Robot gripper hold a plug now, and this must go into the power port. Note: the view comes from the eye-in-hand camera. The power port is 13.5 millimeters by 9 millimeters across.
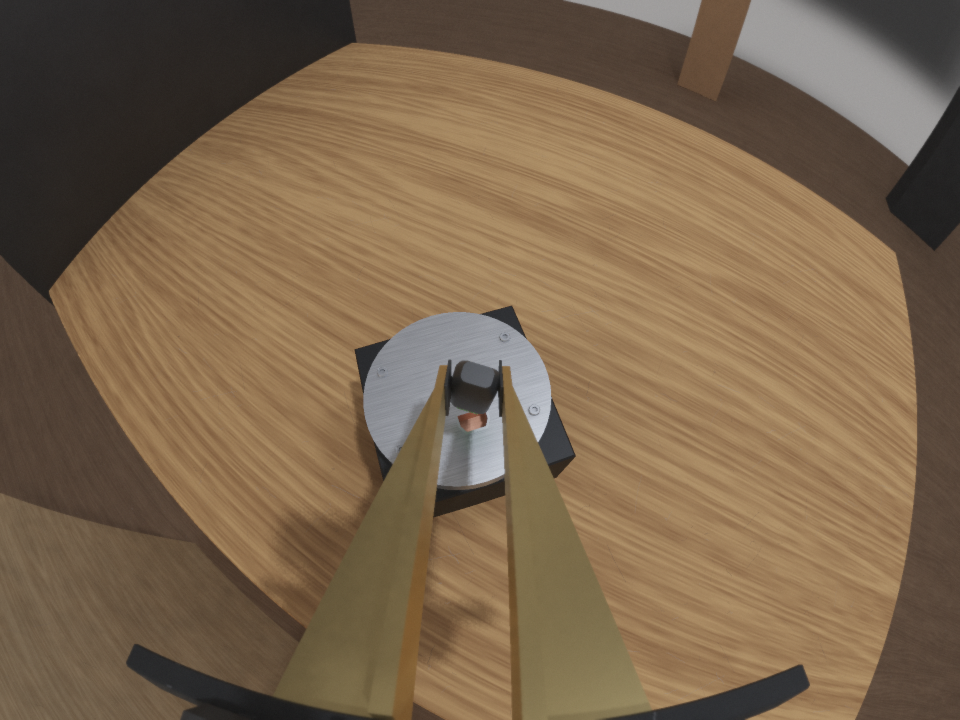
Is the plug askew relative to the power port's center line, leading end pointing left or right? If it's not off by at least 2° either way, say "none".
Left
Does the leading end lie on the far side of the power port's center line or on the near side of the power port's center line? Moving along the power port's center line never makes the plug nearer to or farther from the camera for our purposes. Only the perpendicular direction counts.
Far side
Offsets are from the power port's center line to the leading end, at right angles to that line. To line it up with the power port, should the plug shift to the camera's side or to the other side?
the camera's side
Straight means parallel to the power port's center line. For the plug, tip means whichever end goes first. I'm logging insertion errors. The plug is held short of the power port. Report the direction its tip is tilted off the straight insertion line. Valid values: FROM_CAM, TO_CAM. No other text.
FROM_CAM
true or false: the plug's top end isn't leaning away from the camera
true
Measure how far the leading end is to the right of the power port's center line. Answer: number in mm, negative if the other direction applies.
-1
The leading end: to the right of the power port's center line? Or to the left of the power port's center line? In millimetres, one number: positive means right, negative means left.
-1
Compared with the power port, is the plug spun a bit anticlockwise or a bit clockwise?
clockwise
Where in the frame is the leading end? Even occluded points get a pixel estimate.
(469, 402)
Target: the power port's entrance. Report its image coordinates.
(473, 420)
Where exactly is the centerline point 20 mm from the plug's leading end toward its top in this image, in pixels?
(472, 391)
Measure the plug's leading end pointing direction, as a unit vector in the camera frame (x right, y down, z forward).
[-0.08, 0.32, 0.94]
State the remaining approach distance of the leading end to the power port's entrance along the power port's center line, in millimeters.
18 mm
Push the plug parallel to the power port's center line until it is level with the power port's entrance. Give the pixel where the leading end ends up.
(470, 416)
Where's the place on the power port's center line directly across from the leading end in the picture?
(473, 407)
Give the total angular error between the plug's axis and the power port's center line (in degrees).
10
